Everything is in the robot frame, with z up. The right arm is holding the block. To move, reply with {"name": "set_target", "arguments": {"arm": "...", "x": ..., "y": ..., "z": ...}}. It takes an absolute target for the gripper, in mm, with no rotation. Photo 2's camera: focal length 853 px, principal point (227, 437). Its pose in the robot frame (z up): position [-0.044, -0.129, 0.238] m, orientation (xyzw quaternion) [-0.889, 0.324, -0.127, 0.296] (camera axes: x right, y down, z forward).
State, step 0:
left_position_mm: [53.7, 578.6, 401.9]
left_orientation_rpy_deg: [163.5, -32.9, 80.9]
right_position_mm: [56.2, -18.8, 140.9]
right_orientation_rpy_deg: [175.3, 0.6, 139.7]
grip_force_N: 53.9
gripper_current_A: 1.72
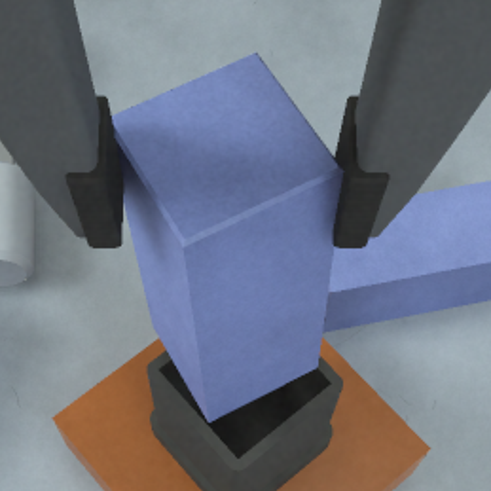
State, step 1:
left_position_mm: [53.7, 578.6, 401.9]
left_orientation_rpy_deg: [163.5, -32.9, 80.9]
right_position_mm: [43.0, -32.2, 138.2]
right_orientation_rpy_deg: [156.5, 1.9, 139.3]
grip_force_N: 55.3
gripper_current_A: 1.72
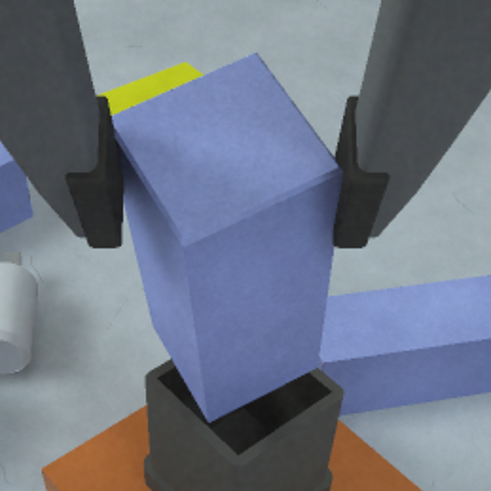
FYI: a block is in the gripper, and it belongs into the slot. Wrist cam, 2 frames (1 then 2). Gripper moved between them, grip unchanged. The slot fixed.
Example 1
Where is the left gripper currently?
[53.7, 578.6, 401.9]

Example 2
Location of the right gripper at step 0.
[56.2, -18.8, 140.9]

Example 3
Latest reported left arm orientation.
[163.5, -32.9, 80.9]
